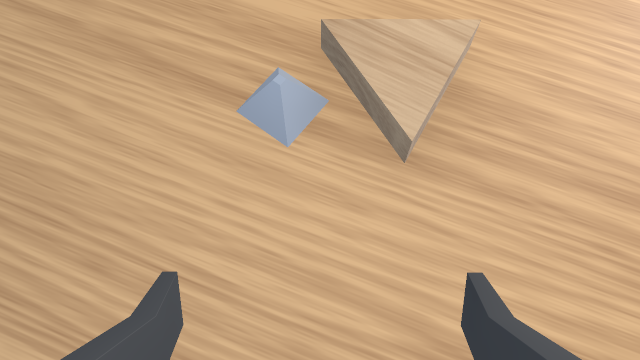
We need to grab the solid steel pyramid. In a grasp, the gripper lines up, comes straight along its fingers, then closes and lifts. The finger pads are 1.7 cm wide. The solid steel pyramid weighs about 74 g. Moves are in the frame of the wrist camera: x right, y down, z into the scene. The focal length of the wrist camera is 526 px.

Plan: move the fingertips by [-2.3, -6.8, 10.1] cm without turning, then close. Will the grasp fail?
Yes

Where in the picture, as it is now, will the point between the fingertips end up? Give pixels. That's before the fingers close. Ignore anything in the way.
[271, 103]

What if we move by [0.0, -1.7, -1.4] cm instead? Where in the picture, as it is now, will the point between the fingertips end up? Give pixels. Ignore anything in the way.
[322, 241]

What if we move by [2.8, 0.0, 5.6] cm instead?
[395, 265]
